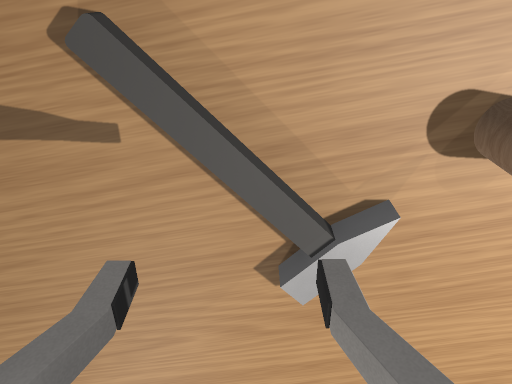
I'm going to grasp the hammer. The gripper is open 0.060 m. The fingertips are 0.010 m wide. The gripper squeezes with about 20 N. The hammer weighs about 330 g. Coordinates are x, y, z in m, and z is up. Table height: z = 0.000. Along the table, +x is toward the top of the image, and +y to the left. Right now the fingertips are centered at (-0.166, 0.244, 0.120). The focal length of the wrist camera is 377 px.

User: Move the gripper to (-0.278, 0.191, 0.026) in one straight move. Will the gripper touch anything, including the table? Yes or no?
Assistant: No
